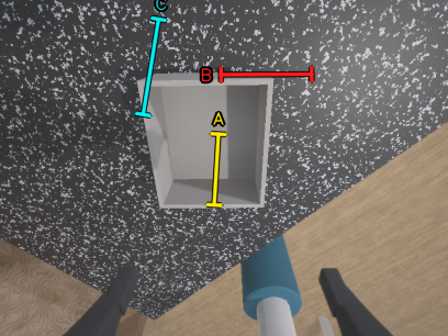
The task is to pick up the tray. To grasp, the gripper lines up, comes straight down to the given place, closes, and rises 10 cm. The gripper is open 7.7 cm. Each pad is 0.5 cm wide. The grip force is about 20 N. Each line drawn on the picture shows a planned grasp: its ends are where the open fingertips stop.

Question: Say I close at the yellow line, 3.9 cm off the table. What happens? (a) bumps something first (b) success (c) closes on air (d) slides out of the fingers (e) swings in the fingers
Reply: b
